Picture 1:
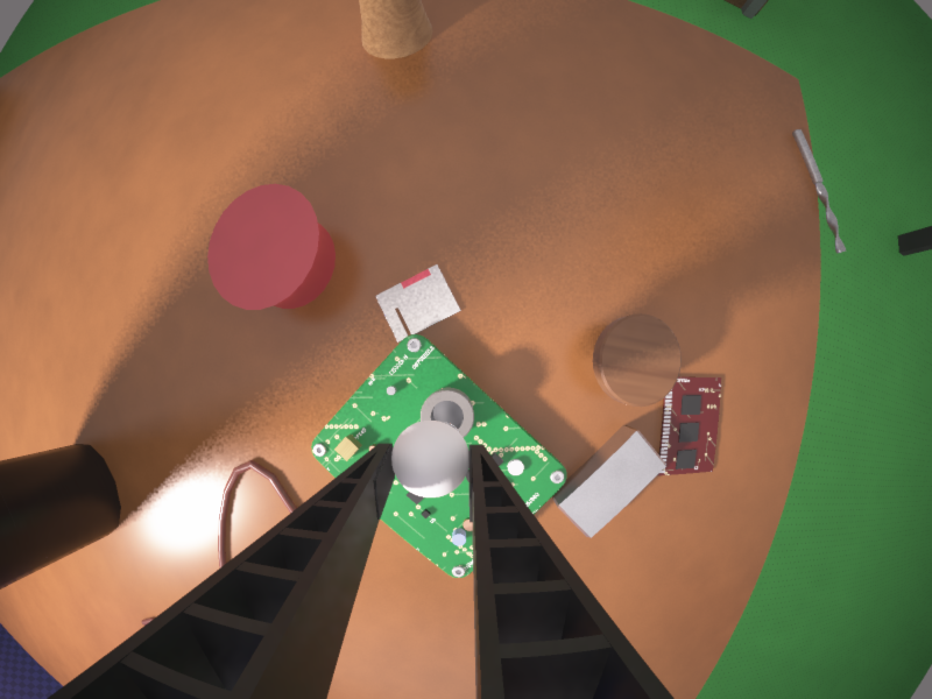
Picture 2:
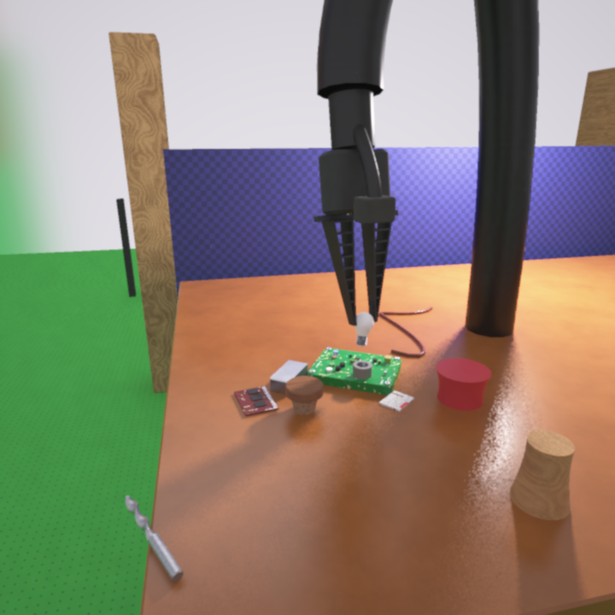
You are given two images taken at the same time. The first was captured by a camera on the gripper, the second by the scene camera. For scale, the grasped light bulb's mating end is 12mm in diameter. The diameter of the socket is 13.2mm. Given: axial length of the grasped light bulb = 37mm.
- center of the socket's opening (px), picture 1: (447, 416)
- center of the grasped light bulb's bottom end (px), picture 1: (444, 438)
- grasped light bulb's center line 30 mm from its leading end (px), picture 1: (427, 463)
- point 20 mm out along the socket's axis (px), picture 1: (444, 425)
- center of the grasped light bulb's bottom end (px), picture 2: (361, 344)
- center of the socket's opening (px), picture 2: (362, 364)
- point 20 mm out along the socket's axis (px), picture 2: (363, 348)
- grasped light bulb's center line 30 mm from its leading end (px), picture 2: (364, 318)
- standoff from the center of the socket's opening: 22.9 mm
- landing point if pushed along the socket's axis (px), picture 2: (360, 363)
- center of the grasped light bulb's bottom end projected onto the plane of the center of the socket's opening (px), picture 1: (447, 426)

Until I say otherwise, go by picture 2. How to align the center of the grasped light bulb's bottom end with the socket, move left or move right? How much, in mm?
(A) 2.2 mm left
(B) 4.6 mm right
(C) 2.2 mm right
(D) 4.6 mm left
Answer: C

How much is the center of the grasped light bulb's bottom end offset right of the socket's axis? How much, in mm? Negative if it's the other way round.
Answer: -2.2

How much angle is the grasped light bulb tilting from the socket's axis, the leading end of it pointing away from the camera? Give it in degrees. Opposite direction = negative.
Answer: -4

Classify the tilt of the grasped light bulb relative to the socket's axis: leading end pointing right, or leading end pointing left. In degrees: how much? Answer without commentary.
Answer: left, 4°

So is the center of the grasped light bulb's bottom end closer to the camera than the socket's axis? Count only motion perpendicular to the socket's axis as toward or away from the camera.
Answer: no

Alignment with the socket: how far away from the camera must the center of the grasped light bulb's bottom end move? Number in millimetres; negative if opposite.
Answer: -3.4

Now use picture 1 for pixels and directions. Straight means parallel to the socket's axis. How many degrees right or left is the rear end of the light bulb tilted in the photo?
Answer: 6° left.
